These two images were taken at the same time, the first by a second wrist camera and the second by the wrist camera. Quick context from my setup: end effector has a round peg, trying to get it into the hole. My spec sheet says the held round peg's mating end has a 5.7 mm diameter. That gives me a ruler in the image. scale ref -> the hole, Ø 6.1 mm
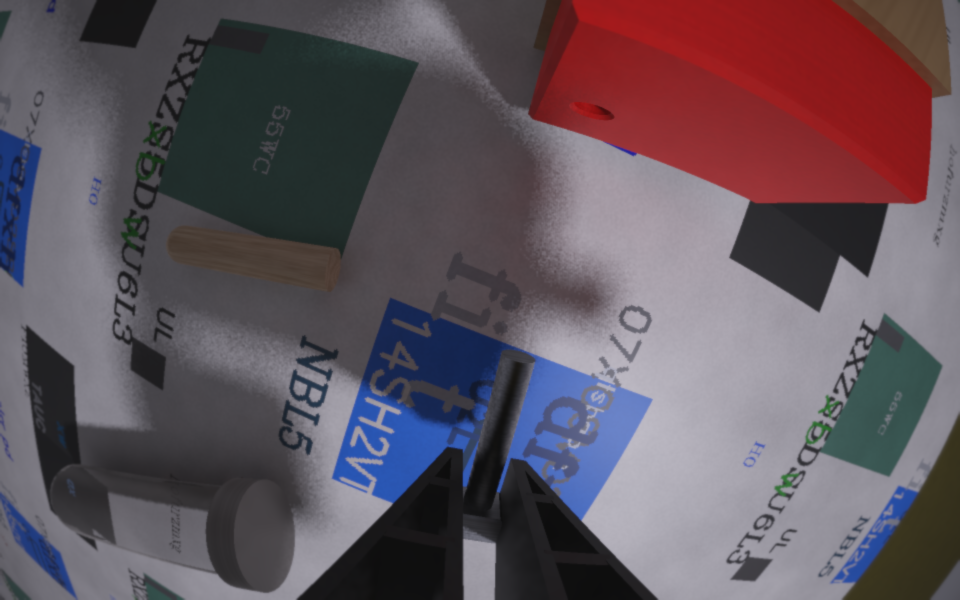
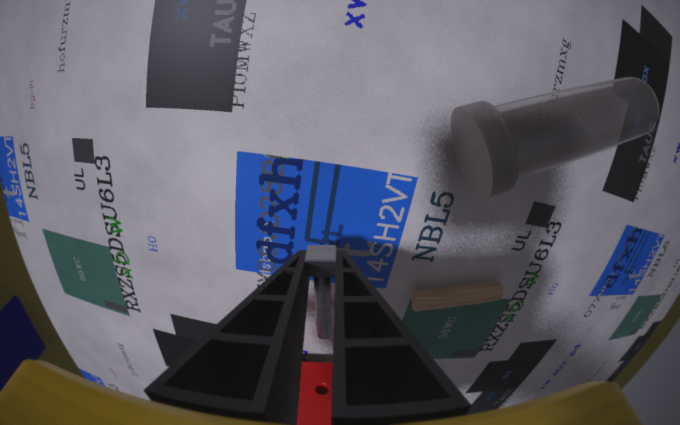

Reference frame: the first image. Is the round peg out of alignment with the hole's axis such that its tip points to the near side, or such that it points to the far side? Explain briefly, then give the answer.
If it were straight, the round peg would be seen about 106° from end-on
It's seen about 108° from end-on
Its back end leans 108 - 106 = 2° to the far side, so its tip points to the near side
Final answer: Near side
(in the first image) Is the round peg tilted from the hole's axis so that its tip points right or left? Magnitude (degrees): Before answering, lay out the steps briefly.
Tip at (518, 356)
30 mm back along its center line: (479, 498)
If it were straight, that would be at (472, 499)
The difference has a component of 5.8 px right
At about 5.25 px/mm, that's 5.8 / 5.25 = 1.1 mm
Its back end leans asin(1.1 / 30) = 2° that way, so its tip points left
Final answer: Left, 2°
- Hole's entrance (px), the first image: (591, 111)
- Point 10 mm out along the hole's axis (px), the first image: (576, 169)
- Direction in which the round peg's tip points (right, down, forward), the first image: [0.22, -0.95, -0.22]
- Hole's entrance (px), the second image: (322, 388)
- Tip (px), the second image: (324, 334)
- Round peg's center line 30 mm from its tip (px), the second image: (321, 271)
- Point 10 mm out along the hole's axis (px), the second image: (322, 377)
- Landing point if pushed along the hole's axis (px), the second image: (323, 389)
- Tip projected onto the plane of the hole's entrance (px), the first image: (587, 109)
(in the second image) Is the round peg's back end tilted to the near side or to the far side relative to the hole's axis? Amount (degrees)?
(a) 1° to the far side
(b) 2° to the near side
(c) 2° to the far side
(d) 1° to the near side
c
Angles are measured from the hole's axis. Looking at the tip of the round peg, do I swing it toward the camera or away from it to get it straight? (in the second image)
Away
